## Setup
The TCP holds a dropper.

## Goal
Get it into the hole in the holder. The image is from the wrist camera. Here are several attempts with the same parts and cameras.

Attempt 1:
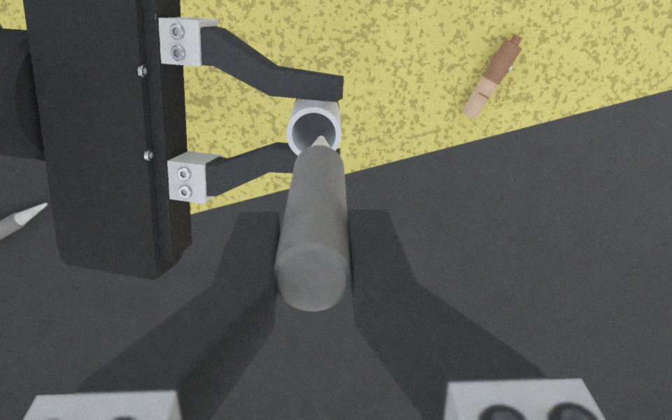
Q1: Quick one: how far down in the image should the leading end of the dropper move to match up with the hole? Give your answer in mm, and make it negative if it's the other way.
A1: 3
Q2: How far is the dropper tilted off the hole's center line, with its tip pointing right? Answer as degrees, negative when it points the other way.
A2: 0.0

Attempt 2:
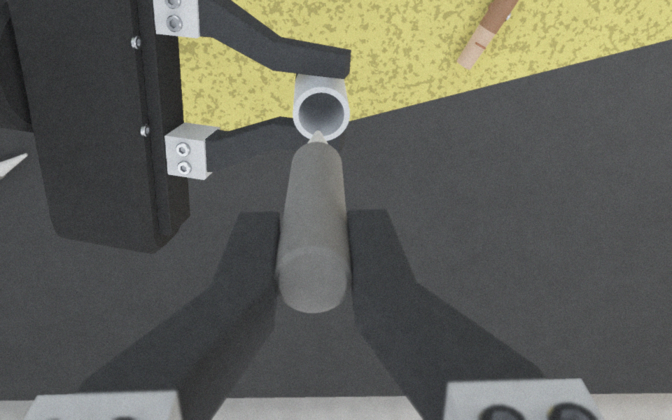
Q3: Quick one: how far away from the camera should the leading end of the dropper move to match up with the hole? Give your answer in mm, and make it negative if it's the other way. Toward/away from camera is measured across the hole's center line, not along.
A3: -2
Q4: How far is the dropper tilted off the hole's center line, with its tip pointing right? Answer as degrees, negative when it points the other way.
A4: 1.1

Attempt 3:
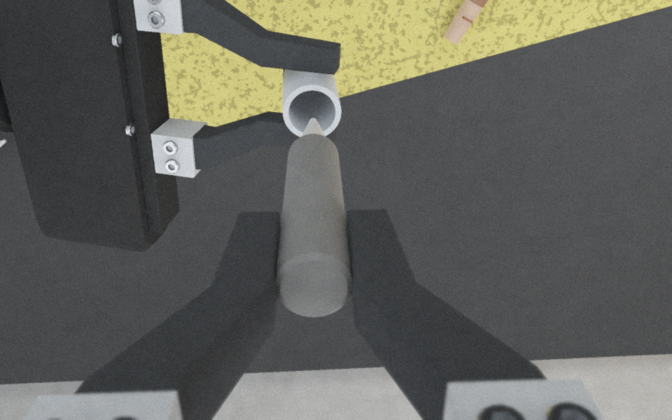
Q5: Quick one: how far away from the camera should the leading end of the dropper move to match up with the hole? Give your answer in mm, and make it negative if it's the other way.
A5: 0
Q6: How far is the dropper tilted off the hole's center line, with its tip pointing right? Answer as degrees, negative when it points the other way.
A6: 1.8

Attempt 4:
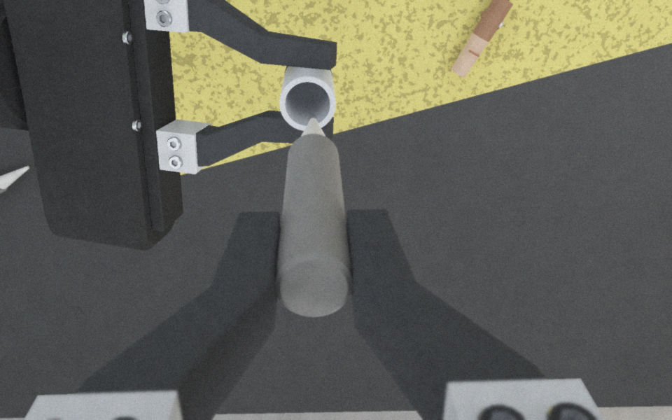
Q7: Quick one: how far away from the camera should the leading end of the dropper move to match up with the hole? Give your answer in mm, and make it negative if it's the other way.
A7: -1
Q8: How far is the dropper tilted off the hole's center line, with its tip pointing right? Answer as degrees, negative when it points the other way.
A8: 0.0

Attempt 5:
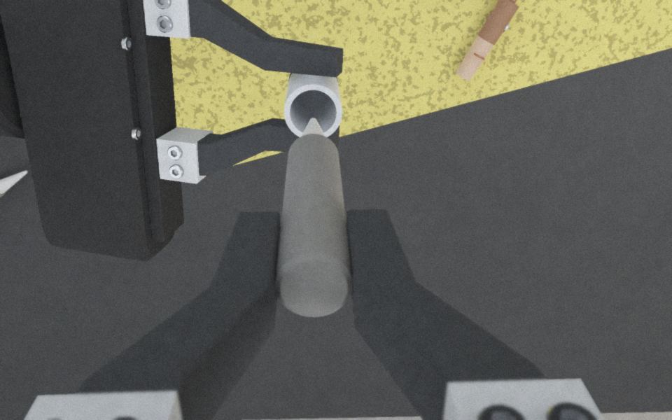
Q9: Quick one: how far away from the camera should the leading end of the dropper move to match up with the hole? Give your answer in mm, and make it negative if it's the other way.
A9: 0
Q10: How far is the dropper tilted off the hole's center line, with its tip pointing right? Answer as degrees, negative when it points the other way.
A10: 0.0

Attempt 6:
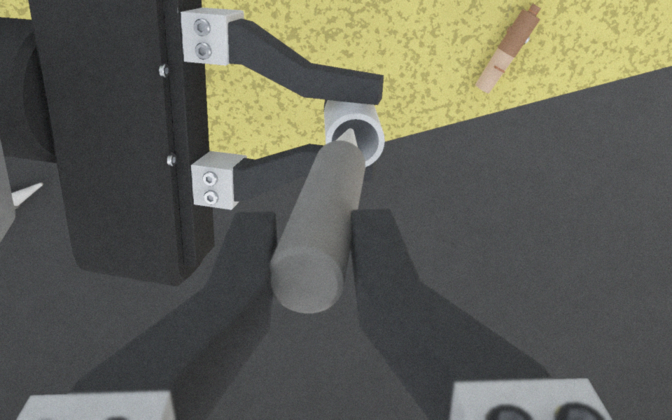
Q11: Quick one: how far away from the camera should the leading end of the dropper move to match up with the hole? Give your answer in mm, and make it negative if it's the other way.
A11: 5
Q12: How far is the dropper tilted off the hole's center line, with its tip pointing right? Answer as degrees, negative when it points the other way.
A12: 7.8

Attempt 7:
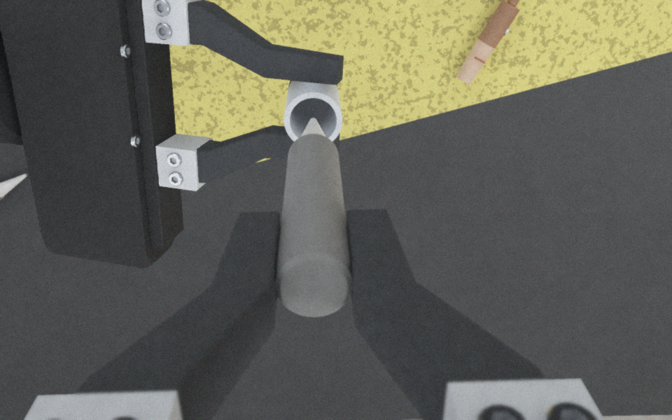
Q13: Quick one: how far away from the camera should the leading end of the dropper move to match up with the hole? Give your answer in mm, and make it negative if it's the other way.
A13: 2
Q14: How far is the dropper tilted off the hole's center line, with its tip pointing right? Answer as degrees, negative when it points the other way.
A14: 0.0

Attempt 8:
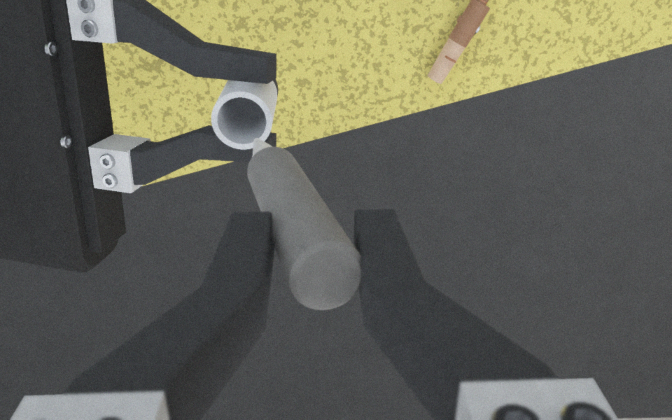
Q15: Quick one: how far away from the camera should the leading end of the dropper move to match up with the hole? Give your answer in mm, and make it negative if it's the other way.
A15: -4
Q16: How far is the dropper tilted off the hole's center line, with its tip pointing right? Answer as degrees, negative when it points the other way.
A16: -10.7
